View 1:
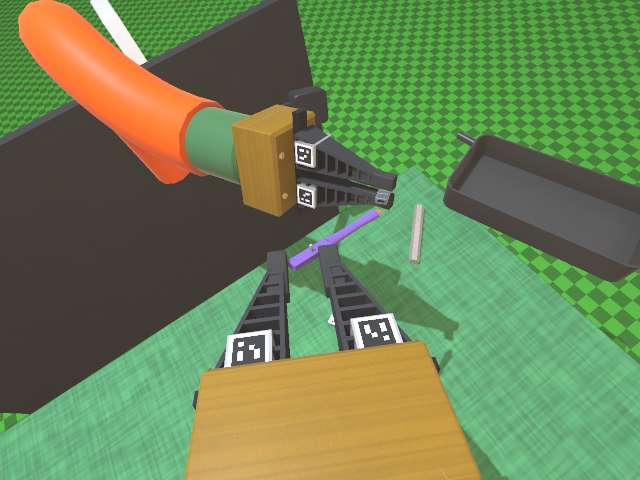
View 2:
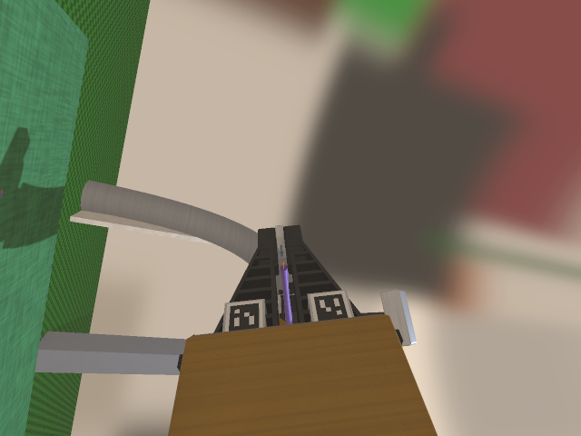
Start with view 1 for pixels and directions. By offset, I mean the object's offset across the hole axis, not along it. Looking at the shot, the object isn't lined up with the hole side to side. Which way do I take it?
Left
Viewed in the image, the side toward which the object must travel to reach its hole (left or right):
Left
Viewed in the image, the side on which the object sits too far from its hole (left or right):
Right
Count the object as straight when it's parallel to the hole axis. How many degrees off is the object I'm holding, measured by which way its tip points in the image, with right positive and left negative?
27°
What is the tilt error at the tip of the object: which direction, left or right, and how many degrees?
Right, 27°
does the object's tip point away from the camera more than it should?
no
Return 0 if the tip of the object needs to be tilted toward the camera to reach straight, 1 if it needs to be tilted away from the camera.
1
